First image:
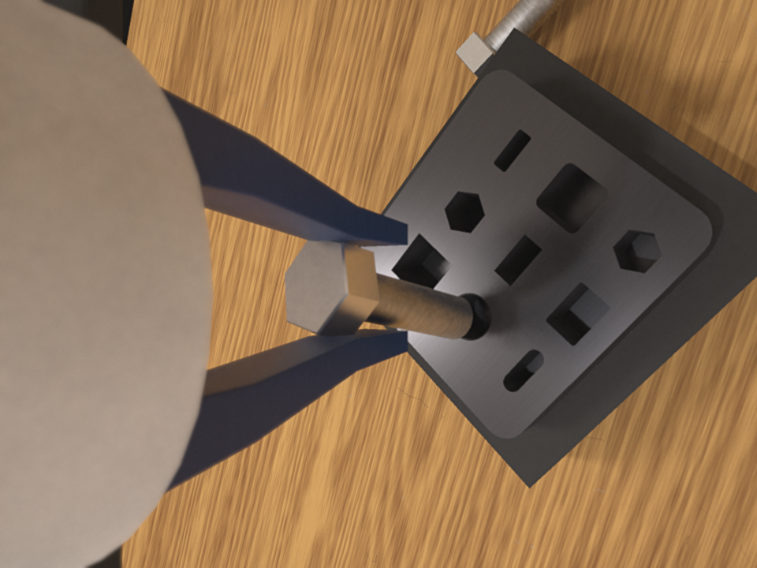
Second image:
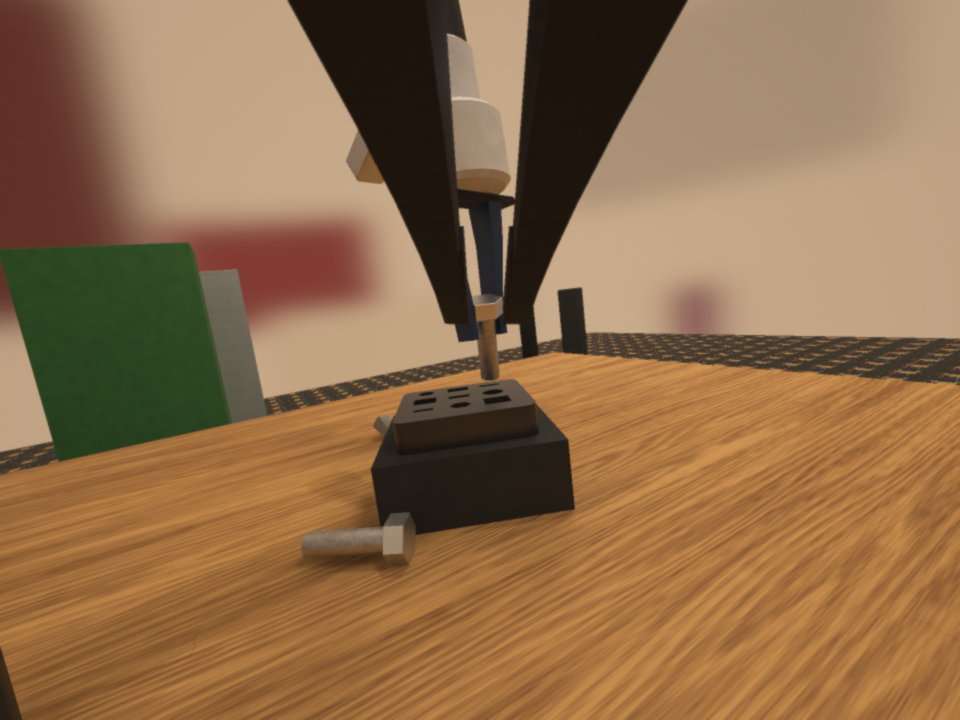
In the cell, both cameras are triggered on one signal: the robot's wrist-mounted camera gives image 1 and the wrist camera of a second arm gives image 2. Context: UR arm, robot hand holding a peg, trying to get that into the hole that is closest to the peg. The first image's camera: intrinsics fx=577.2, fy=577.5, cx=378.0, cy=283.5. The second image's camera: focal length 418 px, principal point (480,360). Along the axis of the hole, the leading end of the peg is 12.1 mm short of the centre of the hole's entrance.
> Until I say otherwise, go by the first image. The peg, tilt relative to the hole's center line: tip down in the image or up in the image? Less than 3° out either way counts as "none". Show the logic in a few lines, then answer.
Tip at (454,317)
50 mm back along its center line: (341,290)
If it were straight, that would be at (368,327)
The difference has a component of 41.3 px up in the image
At about 3.87 px/mm, that's 41.3 / 3.87 = 10.7 mm
Its tail end leans asin(10.7 / 50) = 12° that way, so its tip points down in the image
So: Down
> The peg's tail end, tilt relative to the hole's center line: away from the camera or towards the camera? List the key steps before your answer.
Tip at (454,317)
50 mm back along its center line: (341,290)
If it were straight, that would be at (368,327)
The difference has a component of 27.8 px away from the camera
At about 3.16 px/mm, that's 27.8 / 3.16 = 8.8 mm
Its tail end leans asin(8.8 / 50) = 10° that way, so its tip points towards the camera
So: Away
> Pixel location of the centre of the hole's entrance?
(469,316)
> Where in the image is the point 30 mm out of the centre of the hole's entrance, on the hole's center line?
(428,321)
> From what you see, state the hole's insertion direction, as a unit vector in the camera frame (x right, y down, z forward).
[0.54, 0.00, 0.84]
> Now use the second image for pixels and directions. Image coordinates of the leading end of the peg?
(490,376)
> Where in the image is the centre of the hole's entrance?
(492,391)
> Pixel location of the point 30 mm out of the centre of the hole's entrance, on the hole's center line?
(487,352)
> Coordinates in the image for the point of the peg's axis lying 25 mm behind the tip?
(487,345)
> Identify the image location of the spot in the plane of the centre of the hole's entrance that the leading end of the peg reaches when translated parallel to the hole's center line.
(492,391)
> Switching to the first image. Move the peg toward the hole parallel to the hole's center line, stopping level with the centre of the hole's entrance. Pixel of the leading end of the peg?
(470,316)
